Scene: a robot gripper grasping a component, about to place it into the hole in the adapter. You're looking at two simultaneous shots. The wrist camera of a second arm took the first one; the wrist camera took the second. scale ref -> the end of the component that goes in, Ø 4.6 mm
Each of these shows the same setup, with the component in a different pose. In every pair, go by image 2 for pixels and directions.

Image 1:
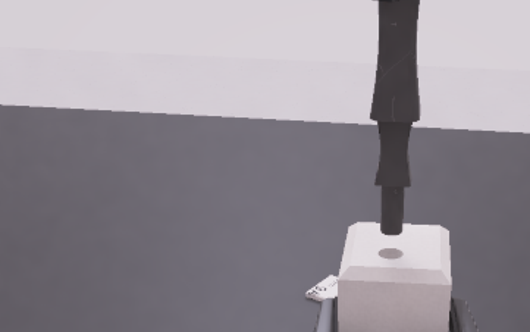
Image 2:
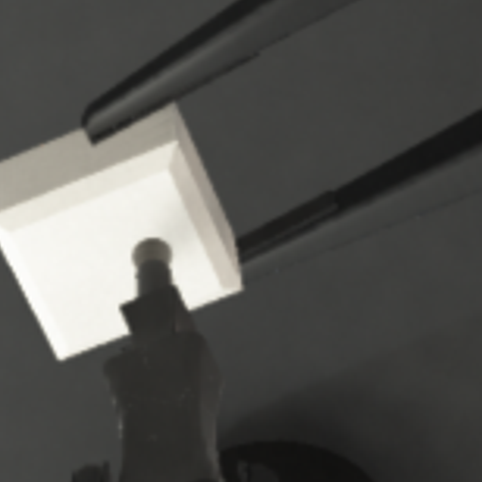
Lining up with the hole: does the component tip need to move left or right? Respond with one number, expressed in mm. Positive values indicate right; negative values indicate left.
0.0
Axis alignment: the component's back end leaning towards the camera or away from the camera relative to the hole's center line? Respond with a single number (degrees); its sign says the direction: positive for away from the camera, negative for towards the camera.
0
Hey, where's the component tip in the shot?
(153, 274)

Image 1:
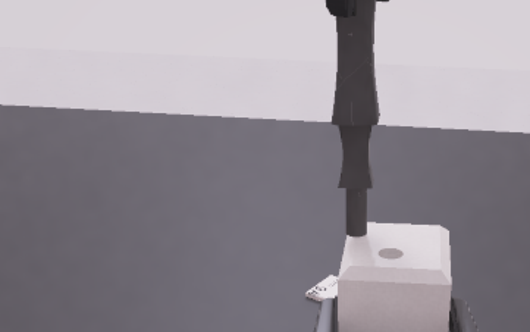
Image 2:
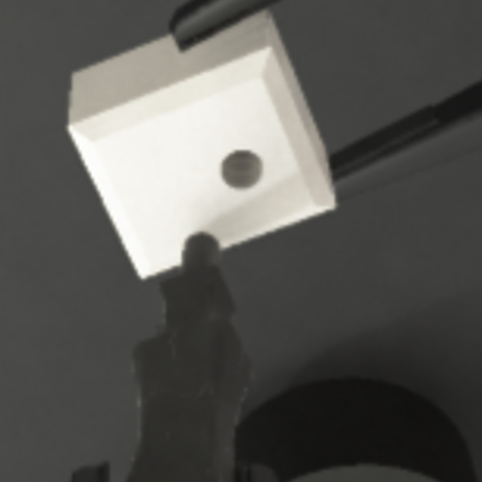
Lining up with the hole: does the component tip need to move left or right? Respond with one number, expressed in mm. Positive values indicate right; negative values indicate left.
5.5
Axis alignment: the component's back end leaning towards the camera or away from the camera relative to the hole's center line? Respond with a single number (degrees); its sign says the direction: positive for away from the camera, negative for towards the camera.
3
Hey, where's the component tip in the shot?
(201, 247)
